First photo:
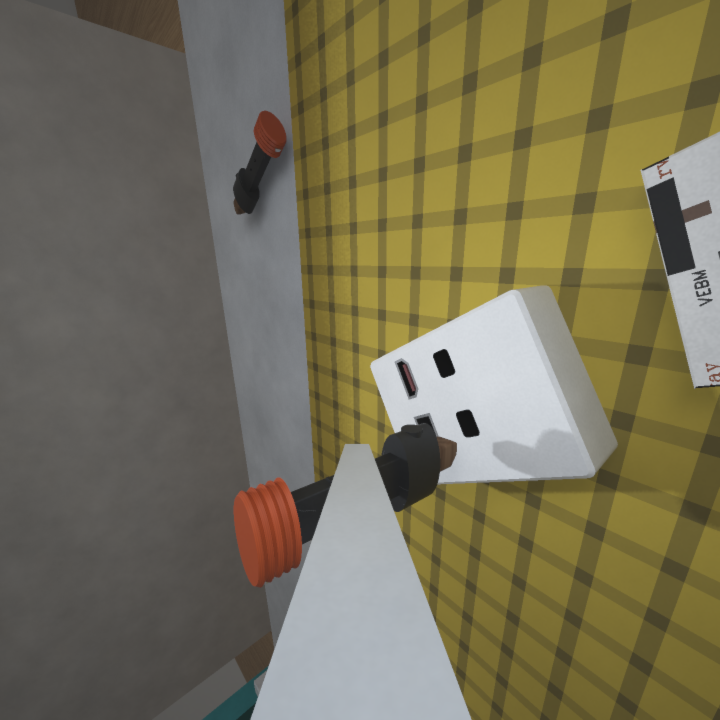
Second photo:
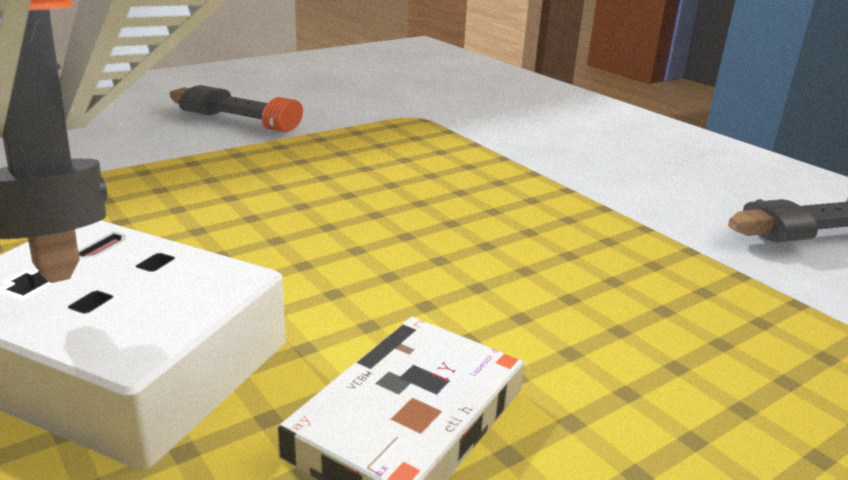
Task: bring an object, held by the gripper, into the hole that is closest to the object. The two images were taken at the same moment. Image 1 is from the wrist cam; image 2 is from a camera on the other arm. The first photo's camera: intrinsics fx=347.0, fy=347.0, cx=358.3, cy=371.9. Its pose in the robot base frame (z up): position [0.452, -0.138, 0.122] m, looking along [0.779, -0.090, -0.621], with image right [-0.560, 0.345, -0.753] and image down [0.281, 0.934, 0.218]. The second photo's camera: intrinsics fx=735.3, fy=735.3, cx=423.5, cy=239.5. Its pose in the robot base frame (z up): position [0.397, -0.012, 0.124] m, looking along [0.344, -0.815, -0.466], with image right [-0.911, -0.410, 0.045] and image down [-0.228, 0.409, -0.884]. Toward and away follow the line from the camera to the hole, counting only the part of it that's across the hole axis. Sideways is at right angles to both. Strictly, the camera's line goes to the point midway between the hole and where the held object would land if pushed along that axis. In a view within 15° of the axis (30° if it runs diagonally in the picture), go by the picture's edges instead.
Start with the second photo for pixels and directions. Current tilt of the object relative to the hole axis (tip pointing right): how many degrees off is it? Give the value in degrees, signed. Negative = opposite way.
-2

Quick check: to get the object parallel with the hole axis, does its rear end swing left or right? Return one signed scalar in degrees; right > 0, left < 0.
-2

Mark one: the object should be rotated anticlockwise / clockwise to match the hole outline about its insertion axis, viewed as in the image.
anticlockwise

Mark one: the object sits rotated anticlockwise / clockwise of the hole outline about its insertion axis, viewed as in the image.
clockwise

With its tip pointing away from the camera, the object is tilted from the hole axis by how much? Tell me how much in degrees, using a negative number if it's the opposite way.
-4

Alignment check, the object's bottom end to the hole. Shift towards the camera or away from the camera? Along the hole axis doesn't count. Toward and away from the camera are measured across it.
Away

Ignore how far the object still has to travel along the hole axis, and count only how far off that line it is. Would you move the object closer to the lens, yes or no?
No
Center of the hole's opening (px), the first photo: (467, 423)
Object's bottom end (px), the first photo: (452, 447)
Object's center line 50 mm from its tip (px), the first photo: (328, 503)
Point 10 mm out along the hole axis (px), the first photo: (450, 433)
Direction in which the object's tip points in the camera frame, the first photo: [0.79, -0.16, 0.59]
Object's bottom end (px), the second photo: (58, 278)
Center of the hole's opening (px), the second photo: (90, 301)
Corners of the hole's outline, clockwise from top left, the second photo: (64, 307), (95, 289), (116, 296), (86, 315)
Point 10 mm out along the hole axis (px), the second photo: (83, 266)
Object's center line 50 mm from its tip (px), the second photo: (23, 64)
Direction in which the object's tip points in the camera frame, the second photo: [-0.05, 0.92, 0.40]
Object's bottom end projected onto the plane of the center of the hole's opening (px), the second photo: (65, 309)
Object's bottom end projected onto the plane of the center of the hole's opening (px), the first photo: (466, 438)

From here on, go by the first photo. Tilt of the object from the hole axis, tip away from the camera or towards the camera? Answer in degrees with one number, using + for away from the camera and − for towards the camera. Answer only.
0

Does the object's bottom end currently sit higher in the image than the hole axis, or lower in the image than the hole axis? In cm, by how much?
Lower, 0.44 cm

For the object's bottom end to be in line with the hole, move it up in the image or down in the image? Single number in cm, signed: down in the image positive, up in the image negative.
-0.44

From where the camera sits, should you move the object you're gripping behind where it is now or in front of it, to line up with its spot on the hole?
In front

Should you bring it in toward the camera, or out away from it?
In toward the camera
